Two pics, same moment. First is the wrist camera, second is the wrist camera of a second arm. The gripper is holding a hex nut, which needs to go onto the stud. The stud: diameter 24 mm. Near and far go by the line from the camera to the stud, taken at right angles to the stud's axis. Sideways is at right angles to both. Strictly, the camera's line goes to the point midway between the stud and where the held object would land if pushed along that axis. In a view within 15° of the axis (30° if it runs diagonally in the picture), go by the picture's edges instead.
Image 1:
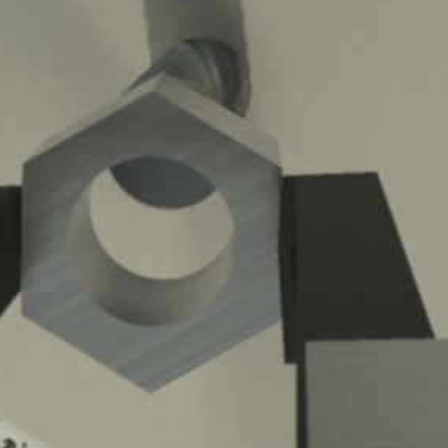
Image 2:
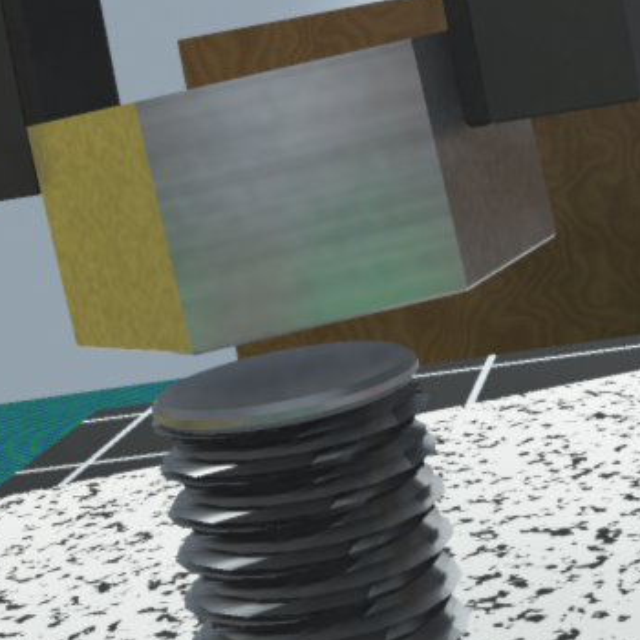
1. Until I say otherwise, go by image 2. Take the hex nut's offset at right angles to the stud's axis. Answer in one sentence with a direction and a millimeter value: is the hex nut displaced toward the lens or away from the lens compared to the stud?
It is displaced 7.8 mm away from the lens.

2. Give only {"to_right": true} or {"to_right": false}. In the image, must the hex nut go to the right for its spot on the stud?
{"to_right": false}

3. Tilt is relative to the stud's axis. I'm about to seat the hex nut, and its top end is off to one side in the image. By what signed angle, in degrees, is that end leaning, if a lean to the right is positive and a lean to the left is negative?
-2.3°
